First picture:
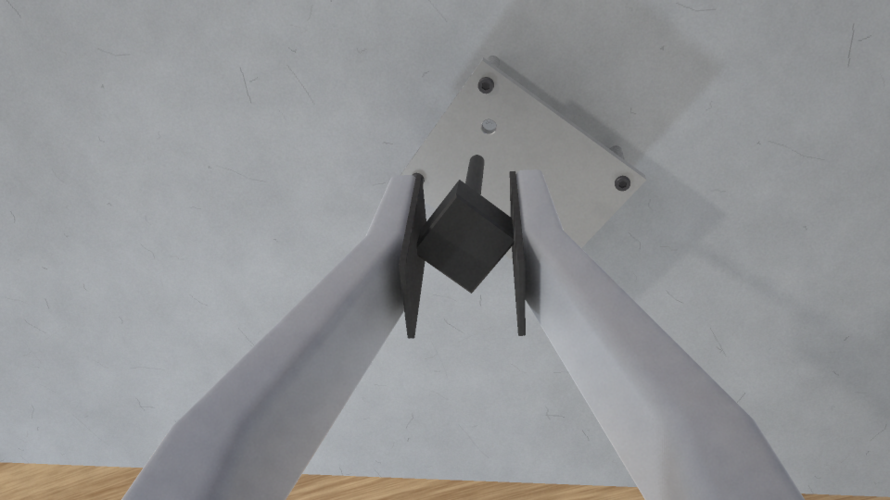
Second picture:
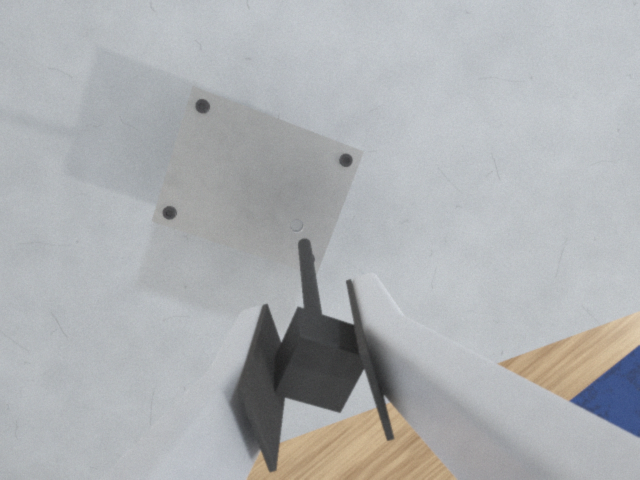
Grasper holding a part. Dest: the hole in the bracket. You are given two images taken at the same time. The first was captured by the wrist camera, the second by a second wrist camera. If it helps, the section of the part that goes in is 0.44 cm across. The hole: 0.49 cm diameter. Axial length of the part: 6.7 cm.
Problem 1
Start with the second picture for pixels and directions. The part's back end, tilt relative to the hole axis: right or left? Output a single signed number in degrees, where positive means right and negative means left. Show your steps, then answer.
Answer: Leading end at (304, 244)
50 mm back along its center line: (315, 328)
If it were straight, that would be at (319, 298)
The difference has a component of 4.3 px left
At about 4.4 px/mm, that's 4.3 / 4.4 = 1.0 mm
Its back end leans asin(1.0 / 50) = 1° that way, so its leading end points right
=> -1
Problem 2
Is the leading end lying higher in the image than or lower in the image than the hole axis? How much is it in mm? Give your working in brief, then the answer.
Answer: Leading end at (304, 244), hole at (296, 226)
Gap along the axis ≈ 30.4 mm
Pushed straight in, it lands at (299, 225)
Its miss has a component of 0.7 px up in the image
Scale that way ≈ 2.5 px/mm
Offset = 0.7 / 2.5 = 0.3 mm
=> Higher, 0.3 mm
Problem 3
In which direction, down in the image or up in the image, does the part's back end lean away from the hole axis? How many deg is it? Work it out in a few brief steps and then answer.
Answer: Leading end at (304, 244)
50 mm back along its center line: (315, 328)
If it were straight, that would be at (319, 298)
The difference has a component of 30.8 px down in the image
At about 4.12 px/mm, that's 30.8 / 4.12 = 7.5 mm
Its back end leans asin(7.5 / 50) = 9° that way, so its leading end points up in the image
=> Down, 9°
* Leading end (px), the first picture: (477, 162)
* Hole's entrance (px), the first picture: (488, 127)
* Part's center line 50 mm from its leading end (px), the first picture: (468, 218)
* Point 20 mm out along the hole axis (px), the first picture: (483, 149)
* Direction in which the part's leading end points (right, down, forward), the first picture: [0.08, -0.37, 0.93]
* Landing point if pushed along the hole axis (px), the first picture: (485, 127)
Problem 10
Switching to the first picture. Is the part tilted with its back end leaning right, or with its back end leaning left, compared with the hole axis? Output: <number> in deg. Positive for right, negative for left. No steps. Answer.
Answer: 1
